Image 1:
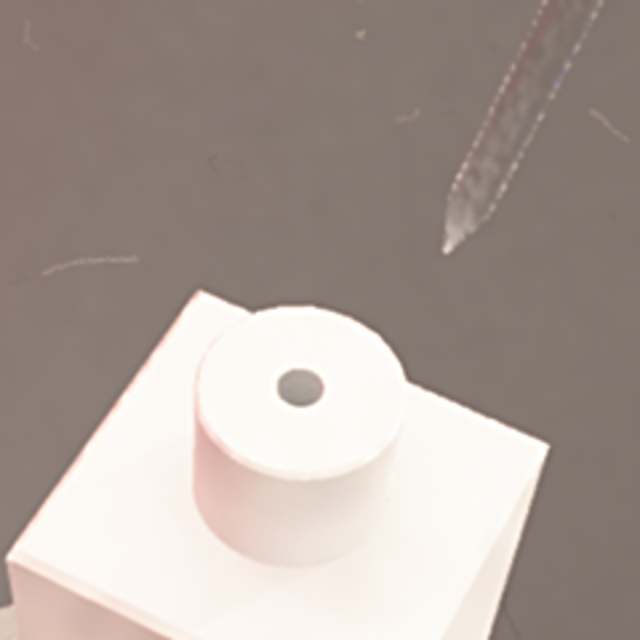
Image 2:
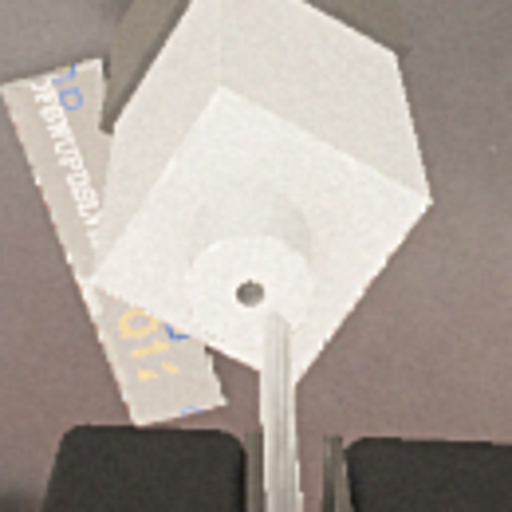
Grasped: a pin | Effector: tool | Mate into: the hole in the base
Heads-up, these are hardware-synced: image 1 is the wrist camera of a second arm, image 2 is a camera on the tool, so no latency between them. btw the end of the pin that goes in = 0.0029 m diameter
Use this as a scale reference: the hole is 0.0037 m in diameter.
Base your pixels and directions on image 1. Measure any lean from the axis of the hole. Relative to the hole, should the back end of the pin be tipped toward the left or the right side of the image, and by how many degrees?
Toward the left side, 12 degrees
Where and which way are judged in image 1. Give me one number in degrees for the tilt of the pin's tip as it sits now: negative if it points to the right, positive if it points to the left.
+12°
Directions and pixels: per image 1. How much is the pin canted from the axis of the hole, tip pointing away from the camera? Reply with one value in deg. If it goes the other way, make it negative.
-3
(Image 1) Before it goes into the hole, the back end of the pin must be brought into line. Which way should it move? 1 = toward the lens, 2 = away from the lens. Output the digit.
1
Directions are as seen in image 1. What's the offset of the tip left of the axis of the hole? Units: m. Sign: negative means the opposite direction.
-0.0086
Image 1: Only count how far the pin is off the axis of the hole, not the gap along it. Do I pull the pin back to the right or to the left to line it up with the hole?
left
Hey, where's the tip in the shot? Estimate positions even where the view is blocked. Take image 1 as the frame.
(446, 250)
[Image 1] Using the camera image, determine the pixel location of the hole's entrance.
(300, 387)
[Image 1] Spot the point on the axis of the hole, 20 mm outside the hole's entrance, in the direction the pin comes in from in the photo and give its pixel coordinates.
(319, 195)
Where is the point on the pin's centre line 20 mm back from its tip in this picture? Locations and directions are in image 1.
(571, 5)
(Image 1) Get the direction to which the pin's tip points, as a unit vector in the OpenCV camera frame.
[-0.25, 0.49, 0.83]
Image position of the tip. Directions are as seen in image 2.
(274, 312)
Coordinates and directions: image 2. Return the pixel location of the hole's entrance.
(250, 293)
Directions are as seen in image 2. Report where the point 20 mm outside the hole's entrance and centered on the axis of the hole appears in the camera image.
(252, 391)
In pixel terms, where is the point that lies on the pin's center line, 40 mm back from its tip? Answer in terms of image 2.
(281, 476)
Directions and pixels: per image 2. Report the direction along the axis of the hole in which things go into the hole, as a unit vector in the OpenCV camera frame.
[0.02, -0.42, 0.91]
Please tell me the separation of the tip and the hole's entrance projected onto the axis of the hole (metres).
0.0172 m
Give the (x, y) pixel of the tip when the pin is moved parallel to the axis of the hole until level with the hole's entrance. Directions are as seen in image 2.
(270, 233)
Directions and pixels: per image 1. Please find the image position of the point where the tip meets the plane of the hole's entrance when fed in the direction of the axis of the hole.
(415, 410)
